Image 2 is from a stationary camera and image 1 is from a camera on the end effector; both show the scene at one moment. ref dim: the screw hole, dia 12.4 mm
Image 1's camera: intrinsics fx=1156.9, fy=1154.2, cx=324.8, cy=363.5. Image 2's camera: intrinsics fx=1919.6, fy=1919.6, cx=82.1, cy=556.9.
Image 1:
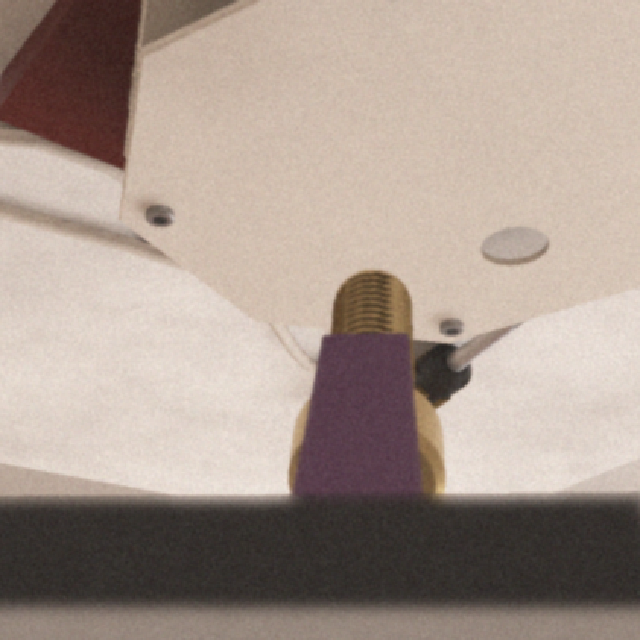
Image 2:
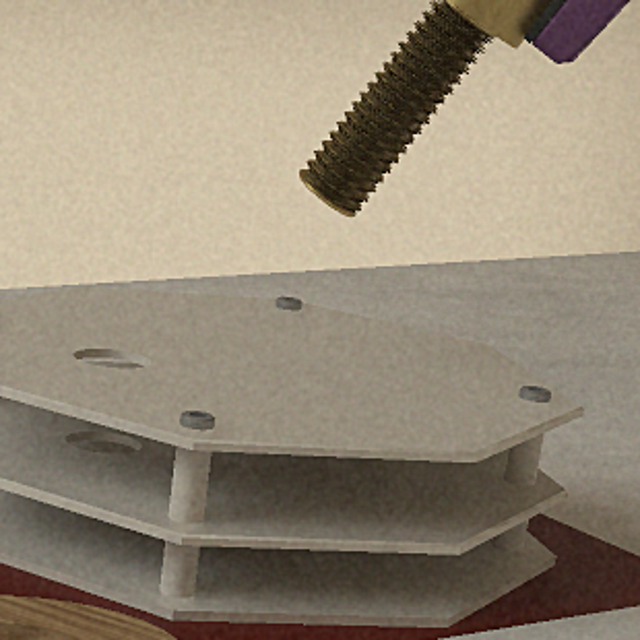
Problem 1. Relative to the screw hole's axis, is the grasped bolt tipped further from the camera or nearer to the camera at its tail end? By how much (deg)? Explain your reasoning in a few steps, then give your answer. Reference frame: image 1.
If it were straight, the grasped bolt would be seen about 59° from end-on
It's seen about 28° from end-on
Its tail end leans 59 - 28 = 31° nearer to the camera, so its tip points further from the camera
So: 31 deg nearer
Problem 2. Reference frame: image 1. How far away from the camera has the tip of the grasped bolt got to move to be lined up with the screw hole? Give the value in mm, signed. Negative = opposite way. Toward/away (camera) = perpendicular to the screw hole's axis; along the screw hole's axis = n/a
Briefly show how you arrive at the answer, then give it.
Image 1: tip at (373, 302), screw hole at (514, 246)
Image 2: tip at (325, 195), screw hole at (112, 358)
Let g be the gap along the axis, d the offset away from image 1's camera, and s the offset to the right in image 1
s ≈ -23.6 mm
In image 1 it looks 5.8 mm out along the axis: 0.83 g + 0.55 d + 0.04 s = 5.8
In image 2 it looks 31.6 mm across the axis (right is positive): -0.98 d - 0.21 s = 31.6
Solving: g = 26.1 mm, d = -27.2 mm
So: 27.2
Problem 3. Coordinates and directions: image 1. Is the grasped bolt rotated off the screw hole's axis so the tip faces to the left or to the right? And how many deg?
0 deg
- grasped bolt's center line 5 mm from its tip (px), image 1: (372, 319)
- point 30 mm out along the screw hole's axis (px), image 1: (530, 396)
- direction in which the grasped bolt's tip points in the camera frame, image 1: [0.05, -0.52, 0.85]
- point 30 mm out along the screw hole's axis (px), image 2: (131, 166)
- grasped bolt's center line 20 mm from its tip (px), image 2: (404, 94)
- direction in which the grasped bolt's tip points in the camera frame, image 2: [-0.57, 0.72, 0.39]
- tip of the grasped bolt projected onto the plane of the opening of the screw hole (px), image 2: (304, 353)
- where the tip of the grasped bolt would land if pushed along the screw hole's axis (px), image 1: (368, 164)
